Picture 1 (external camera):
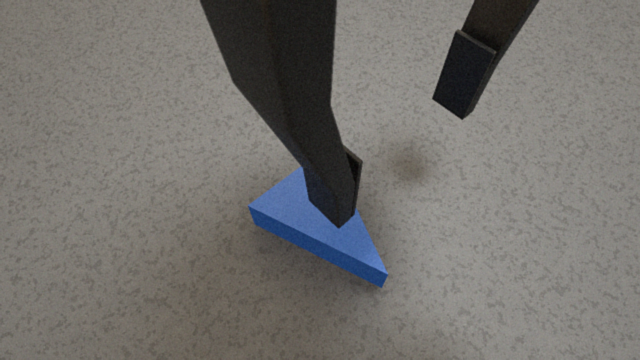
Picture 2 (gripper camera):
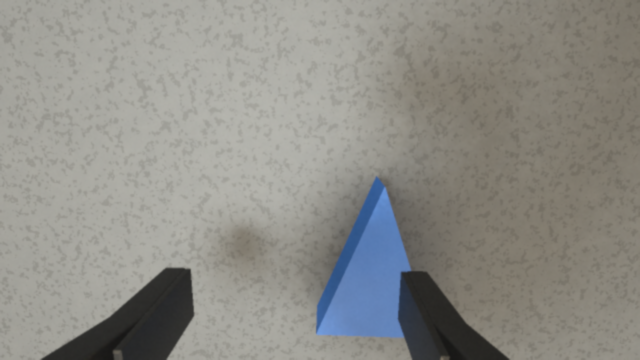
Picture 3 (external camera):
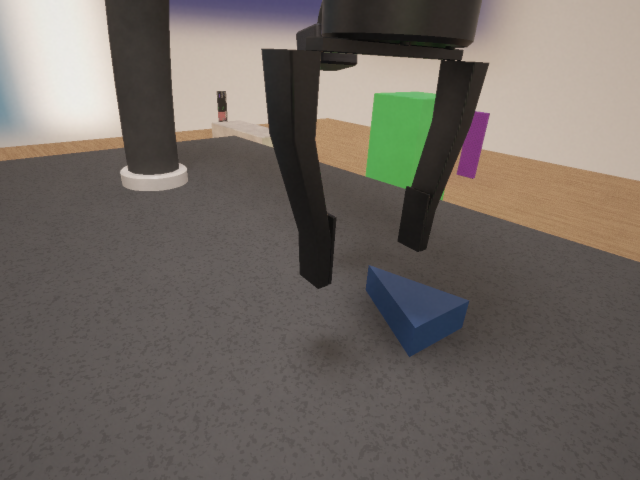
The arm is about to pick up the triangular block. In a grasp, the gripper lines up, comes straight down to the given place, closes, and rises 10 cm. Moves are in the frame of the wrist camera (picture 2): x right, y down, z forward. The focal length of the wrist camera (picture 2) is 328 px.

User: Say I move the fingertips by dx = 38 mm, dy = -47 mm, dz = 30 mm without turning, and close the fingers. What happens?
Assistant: It's held firmly, and lifts cleanly.

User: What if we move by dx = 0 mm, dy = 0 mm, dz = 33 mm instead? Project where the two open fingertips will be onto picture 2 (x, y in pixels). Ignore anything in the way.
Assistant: (219, 268) and (382, 271)

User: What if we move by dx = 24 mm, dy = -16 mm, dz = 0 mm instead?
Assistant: (255, 250) and (461, 253)

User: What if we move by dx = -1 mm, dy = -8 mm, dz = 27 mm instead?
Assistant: (213, 254) and (383, 257)

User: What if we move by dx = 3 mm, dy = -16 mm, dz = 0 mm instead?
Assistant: (200, 249) and (406, 251)

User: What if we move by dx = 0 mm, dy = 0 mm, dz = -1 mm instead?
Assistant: (191, 293) and (399, 296)

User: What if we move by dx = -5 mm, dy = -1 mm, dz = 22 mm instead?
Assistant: (200, 273) and (375, 276)
